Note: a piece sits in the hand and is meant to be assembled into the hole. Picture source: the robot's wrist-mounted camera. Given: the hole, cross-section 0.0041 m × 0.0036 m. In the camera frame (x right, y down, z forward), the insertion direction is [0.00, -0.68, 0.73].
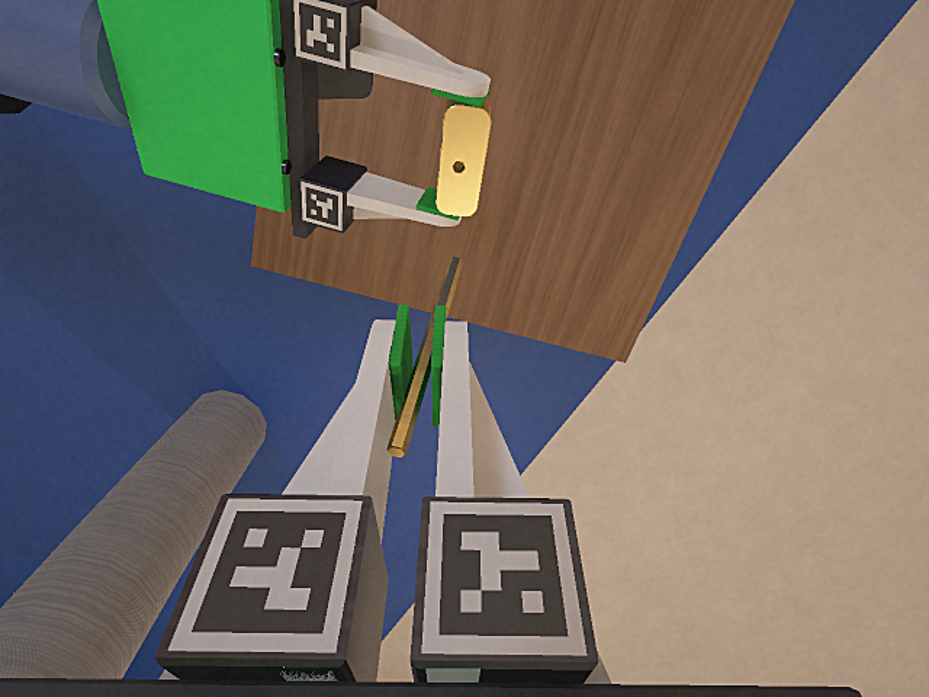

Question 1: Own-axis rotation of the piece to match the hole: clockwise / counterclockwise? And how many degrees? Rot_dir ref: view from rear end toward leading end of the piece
Unclear from this view: probably between 8.0° clockwise and 26.0° counterclockwise. A closer look or another angle would help.
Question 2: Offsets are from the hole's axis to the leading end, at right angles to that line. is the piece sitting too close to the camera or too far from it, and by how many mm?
too close to the camera, 1 mm
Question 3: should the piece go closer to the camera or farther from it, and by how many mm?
farther from the camera, 1 mm
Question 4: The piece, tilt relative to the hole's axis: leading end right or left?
right
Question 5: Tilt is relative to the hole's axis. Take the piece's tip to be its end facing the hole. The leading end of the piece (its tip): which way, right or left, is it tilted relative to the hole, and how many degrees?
Right, 9.3°
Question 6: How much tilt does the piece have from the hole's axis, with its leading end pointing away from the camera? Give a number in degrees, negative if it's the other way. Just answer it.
-2.7
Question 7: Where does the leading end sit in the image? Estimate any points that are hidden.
(456, 261)
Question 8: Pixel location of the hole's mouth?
(458, 167)
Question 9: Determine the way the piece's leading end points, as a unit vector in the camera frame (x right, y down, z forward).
[0.17, -0.70, 0.70]
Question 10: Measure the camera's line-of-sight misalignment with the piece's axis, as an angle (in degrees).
36.3
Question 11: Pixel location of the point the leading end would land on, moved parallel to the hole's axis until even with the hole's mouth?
(459, 163)
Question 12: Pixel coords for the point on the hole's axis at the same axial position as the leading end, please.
(455, 266)
